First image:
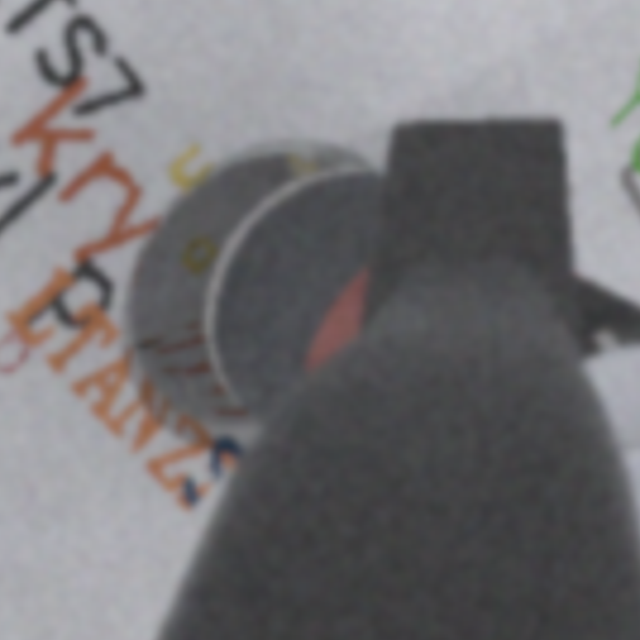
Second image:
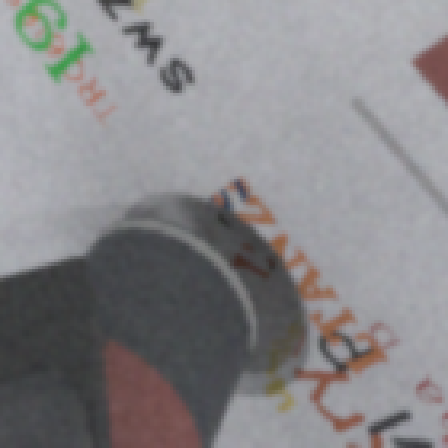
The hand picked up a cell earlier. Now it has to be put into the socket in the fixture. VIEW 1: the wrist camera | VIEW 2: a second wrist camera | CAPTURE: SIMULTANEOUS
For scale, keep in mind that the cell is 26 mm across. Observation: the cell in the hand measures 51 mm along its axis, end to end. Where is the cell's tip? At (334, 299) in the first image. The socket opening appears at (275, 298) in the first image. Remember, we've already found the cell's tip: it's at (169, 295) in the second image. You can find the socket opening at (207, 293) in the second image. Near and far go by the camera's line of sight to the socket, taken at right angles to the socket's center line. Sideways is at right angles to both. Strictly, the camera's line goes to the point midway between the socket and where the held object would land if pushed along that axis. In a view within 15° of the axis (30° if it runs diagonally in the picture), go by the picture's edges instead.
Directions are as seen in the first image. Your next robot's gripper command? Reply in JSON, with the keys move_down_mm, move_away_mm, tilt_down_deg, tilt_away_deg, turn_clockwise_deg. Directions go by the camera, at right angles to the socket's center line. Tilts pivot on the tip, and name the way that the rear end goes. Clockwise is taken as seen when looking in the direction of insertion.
{"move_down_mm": 2.8, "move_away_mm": -4.0, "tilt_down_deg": -2, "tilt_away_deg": 8, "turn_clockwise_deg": 0}

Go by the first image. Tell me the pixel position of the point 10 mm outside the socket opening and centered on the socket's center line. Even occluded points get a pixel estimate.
(330, 334)

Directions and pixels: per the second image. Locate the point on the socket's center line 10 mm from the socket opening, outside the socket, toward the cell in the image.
(174, 338)

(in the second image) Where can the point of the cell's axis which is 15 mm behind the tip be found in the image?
(129, 373)

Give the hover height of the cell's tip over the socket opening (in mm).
2.5

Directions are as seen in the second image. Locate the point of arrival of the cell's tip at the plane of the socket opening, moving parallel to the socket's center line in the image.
(178, 285)

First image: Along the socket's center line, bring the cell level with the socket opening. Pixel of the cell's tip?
(320, 291)

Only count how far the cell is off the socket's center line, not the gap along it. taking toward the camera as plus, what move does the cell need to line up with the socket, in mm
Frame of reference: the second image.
+3.0 mm

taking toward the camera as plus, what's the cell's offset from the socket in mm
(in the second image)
-3.0 mm
